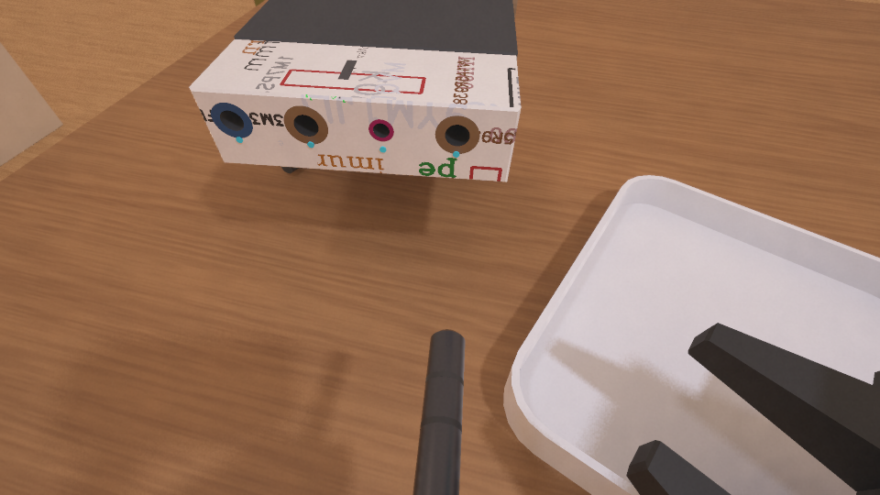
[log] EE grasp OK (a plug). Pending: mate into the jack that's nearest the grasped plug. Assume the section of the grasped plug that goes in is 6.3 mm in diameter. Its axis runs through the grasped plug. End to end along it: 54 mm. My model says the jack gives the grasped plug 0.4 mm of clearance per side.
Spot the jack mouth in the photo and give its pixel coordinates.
x=457, y=135
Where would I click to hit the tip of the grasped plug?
x=448, y=336
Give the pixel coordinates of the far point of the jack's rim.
x=456, y=146
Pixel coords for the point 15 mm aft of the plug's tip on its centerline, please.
x=442, y=416
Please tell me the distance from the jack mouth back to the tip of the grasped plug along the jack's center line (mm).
63.7
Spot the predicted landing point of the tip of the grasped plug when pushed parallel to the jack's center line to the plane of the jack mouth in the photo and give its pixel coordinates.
x=462, y=135
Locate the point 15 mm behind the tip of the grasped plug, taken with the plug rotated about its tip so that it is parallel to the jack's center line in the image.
x=441, y=420
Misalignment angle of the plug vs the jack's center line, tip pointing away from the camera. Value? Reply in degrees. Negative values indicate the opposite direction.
7
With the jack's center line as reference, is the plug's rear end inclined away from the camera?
no
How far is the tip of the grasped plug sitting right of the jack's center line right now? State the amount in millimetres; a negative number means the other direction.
1.6
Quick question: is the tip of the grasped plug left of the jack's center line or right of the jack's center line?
right
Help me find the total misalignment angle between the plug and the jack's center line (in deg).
7
